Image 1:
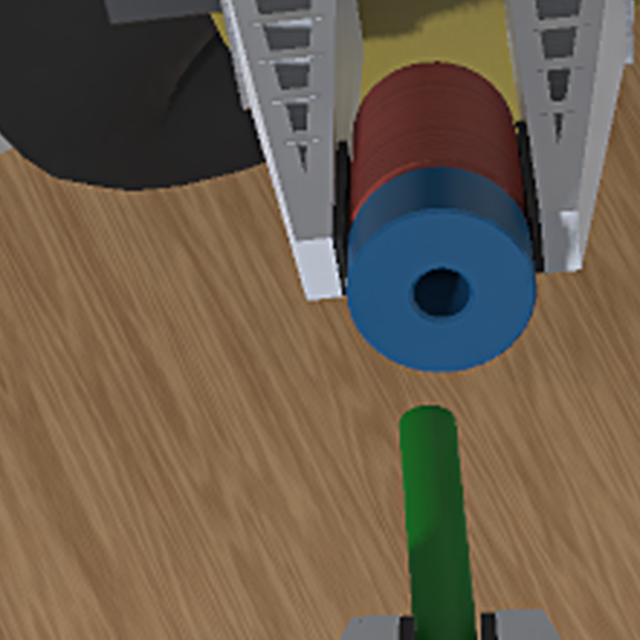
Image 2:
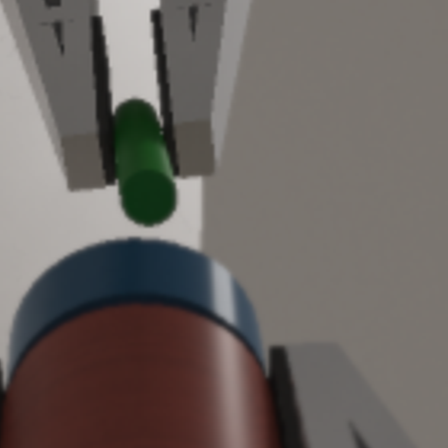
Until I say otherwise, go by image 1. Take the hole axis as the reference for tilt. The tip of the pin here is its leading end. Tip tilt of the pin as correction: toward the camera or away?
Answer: As correction, the tip should be tilted 13.0° away from the camera.
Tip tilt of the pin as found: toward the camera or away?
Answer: As found, the tip is tilted 13.0° toward the camera.
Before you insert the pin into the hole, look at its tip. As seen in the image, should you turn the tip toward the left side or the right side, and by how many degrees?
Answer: The right side, 2.1 degrees
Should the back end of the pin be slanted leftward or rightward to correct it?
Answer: It should be slanted leftward.
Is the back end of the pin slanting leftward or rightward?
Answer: It slants rightward.
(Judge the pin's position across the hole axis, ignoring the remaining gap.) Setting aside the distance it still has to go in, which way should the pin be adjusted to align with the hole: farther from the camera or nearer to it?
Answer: Farther
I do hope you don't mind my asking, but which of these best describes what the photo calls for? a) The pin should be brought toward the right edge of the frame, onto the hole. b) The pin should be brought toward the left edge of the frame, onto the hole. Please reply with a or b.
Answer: a
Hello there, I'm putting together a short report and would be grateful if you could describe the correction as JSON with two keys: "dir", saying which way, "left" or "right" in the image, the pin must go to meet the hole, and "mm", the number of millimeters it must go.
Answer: {"dir": "right", "mm": 2.0}
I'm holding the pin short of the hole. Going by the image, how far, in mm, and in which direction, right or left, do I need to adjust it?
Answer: 2.0 mm, right
